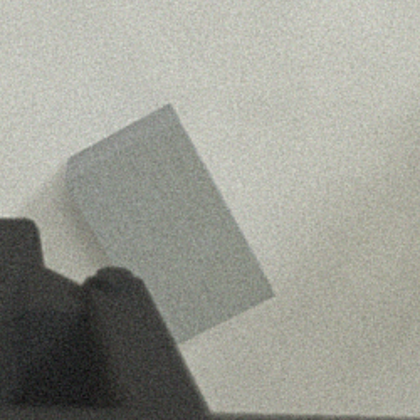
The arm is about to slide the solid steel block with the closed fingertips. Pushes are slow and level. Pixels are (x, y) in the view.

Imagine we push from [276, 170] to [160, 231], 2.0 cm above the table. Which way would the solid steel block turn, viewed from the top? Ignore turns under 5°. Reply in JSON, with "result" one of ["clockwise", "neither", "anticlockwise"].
{"result": "neither"}
